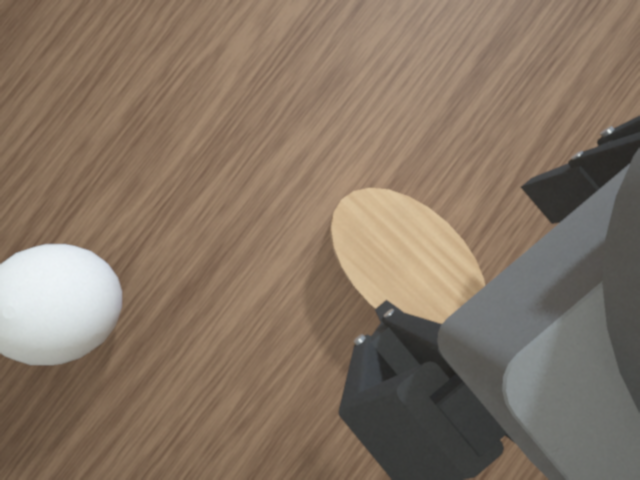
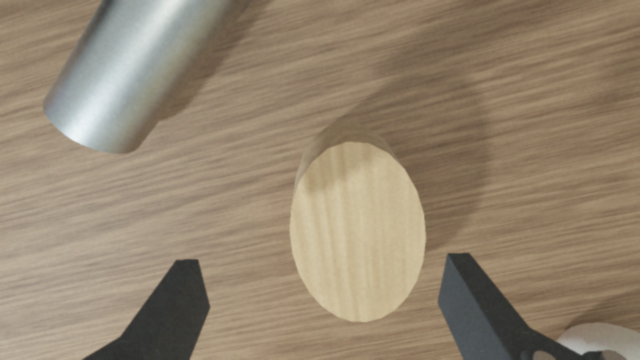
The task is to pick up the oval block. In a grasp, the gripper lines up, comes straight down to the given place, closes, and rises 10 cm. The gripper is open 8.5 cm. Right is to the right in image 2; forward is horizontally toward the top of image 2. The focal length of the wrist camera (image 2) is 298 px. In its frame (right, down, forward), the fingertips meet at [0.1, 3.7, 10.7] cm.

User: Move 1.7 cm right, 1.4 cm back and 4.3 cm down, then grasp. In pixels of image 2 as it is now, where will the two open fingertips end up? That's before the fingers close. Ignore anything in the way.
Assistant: [271, 242] and [438, 238]

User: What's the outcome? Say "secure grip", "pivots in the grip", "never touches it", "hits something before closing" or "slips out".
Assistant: secure grip

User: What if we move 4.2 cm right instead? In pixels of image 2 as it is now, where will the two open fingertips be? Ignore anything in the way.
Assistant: [322, 283] and [559, 278]

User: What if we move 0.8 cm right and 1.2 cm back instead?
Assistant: [231, 308] and [457, 303]

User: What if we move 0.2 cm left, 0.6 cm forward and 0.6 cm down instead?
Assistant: [201, 261] and [432, 256]

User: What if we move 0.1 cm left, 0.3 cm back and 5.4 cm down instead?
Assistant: [239, 212] and [400, 208]
